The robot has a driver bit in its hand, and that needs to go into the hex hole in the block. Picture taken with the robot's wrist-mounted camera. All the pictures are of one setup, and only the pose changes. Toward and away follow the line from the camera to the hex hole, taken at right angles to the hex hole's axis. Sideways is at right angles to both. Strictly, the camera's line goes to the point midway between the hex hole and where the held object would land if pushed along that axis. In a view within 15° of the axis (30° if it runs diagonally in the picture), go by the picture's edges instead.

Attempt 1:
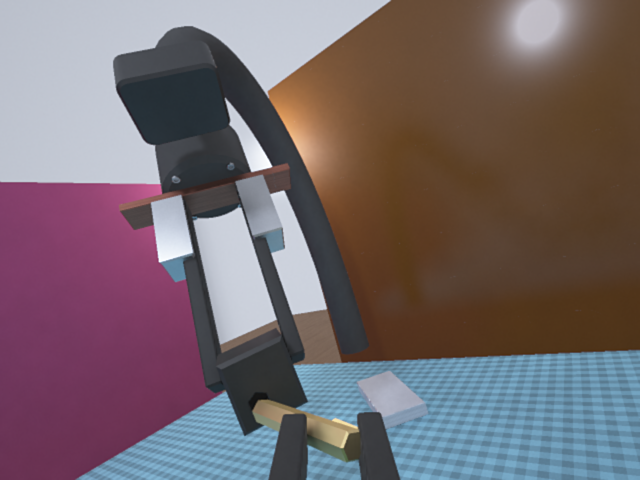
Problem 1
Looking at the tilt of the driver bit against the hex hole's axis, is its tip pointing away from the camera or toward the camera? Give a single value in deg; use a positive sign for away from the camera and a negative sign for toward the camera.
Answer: 4
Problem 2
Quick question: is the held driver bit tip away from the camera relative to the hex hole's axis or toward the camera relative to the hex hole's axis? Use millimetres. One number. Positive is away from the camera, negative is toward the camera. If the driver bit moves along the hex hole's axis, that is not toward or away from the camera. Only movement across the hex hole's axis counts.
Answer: 1.5
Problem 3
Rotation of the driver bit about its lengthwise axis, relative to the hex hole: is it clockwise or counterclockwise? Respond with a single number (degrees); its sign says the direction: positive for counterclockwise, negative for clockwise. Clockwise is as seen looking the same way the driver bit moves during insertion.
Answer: 1
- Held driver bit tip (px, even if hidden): x=261, y=410
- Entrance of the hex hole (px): x=259, y=403
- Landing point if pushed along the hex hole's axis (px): x=260, y=406
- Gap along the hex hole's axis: 4.1 mm

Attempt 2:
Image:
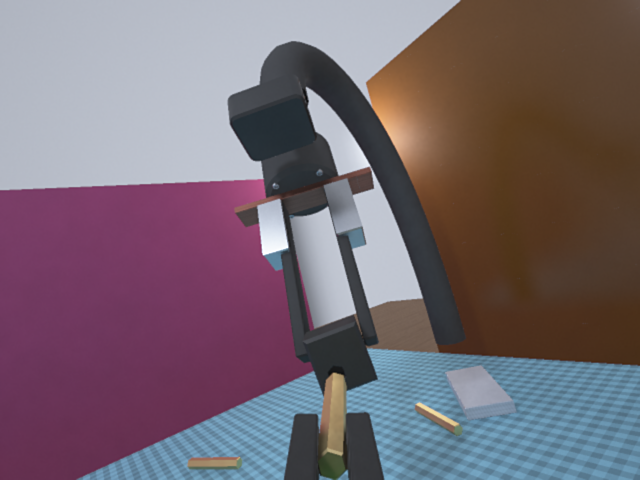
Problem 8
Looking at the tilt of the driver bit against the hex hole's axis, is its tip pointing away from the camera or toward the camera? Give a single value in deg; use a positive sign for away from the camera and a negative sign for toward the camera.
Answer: 0
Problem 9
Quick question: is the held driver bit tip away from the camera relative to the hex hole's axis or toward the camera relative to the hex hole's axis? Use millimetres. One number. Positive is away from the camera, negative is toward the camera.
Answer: -7.0
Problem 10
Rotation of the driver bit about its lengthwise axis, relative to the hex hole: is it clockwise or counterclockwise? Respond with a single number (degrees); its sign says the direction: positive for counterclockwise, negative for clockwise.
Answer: -5
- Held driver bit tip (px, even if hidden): x=336, y=382
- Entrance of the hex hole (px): x=336, y=374
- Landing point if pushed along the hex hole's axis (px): x=336, y=361
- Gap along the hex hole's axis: 28.5 mm

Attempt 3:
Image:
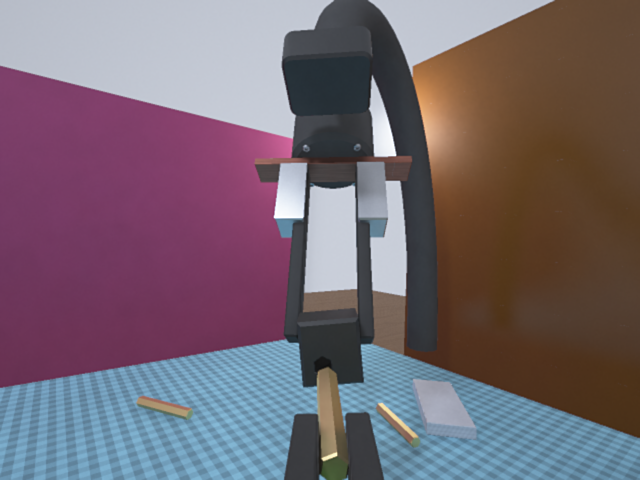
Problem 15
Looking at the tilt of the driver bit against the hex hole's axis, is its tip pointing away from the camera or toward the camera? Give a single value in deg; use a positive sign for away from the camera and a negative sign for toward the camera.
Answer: 0
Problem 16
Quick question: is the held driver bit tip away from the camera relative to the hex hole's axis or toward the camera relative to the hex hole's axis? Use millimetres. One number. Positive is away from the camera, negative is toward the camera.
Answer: -1.4
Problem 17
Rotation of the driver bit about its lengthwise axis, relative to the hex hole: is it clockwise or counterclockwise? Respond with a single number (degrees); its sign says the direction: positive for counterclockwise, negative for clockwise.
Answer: -14
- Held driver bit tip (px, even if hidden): x=326, y=376
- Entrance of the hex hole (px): x=322, y=366
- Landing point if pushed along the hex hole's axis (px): x=326, y=363
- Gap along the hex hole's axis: 14.5 mm

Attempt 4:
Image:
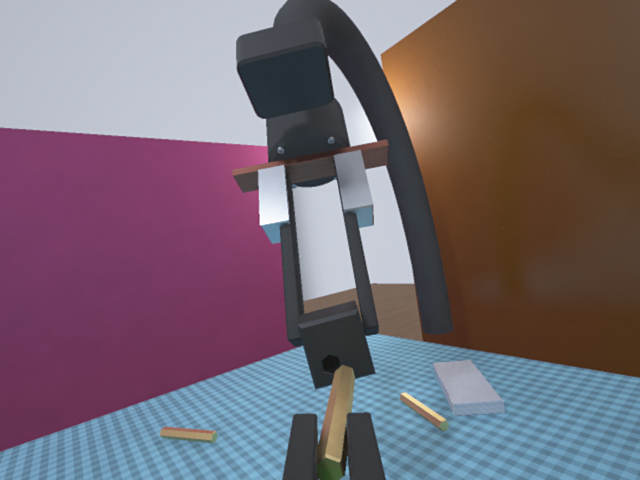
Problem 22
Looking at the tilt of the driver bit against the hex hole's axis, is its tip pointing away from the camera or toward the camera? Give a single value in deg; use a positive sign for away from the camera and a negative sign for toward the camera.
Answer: -1
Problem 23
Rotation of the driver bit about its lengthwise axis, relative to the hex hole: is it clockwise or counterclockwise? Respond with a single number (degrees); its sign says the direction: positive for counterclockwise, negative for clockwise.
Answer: -1
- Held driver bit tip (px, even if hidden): x=345, y=374
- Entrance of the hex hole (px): x=331, y=364
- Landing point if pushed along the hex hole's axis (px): x=343, y=364
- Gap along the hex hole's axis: 11.3 mm

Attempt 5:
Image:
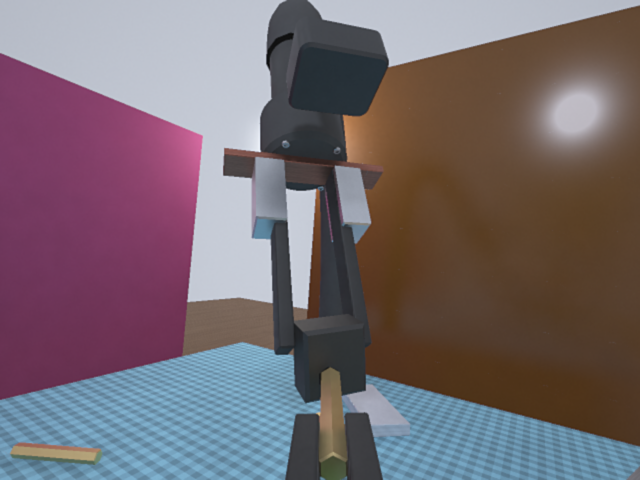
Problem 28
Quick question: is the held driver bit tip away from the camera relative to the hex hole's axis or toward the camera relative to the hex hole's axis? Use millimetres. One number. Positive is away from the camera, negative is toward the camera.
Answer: -1.2
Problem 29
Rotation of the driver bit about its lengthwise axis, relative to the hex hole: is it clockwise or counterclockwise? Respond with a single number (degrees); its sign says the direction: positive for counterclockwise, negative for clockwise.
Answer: 0
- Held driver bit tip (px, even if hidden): x=330, y=377
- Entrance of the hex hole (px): x=328, y=377
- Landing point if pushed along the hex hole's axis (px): x=328, y=374
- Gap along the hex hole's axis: 2.6 mm

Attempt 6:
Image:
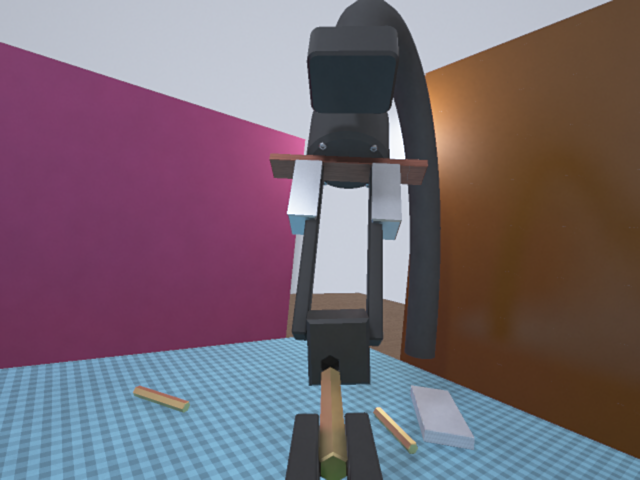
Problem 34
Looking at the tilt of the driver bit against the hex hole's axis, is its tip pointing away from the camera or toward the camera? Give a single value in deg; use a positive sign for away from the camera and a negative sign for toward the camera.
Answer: 0
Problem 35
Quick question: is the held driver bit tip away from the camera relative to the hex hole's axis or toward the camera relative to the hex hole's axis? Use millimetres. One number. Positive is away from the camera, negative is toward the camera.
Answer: 0.0
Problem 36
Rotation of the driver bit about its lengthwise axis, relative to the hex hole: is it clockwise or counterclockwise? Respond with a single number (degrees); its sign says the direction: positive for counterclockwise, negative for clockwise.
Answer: 0
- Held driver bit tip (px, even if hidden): x=330, y=377
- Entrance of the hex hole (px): x=330, y=365
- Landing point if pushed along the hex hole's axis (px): x=330, y=365
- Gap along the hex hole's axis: 12.8 mm

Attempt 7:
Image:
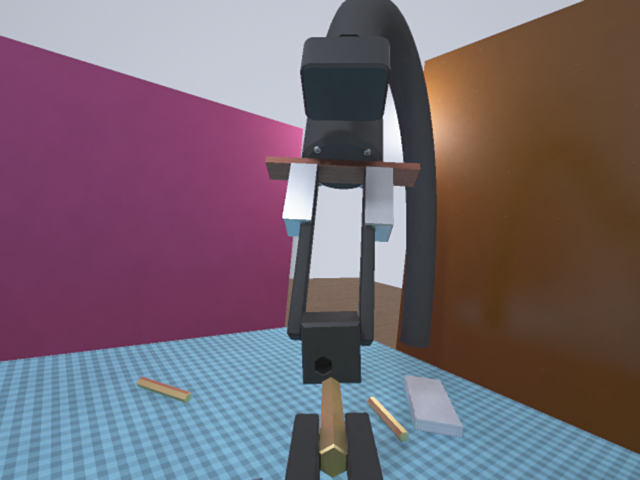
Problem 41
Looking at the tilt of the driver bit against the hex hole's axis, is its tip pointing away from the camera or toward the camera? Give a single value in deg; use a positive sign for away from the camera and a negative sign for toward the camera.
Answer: 9
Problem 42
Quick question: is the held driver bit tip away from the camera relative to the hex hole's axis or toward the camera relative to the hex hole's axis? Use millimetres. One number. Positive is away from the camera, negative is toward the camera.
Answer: -0.7
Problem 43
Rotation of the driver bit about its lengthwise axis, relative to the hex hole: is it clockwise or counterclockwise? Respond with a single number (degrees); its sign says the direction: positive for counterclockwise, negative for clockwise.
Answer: -4
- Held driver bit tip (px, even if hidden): x=330, y=387
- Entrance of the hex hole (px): x=323, y=366
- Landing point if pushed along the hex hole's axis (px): x=330, y=364
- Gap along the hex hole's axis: 22.9 mm

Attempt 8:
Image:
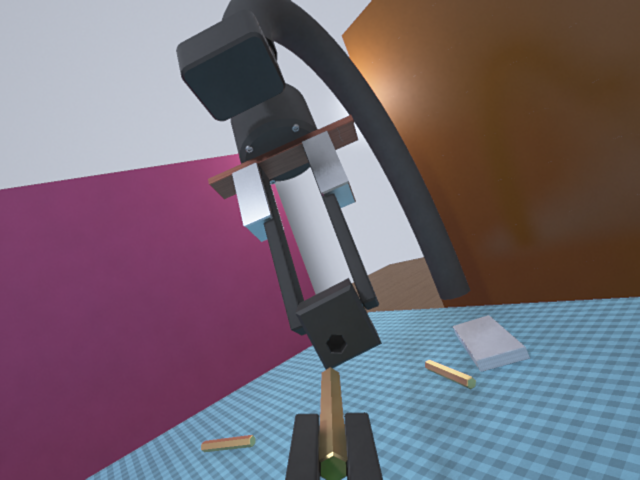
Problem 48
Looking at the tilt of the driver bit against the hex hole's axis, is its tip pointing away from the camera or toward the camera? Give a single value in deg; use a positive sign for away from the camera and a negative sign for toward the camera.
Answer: 1
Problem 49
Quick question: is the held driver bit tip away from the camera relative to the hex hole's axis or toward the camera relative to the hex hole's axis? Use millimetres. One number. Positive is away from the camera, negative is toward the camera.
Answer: 10.5
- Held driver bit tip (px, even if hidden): x=330, y=377
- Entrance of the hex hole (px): x=336, y=344
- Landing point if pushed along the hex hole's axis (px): x=330, y=365
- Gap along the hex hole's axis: 12.8 mm
